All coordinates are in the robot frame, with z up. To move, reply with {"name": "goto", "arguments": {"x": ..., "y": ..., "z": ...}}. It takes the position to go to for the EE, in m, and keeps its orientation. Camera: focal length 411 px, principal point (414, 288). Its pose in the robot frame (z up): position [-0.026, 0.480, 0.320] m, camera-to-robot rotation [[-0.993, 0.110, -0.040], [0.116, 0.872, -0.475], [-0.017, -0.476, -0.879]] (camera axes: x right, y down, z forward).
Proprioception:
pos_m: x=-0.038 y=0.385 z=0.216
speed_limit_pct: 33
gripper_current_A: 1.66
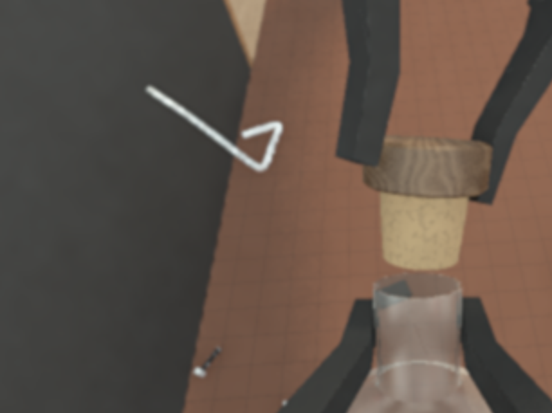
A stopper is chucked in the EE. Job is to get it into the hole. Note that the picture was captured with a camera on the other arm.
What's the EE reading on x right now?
-0.038 m
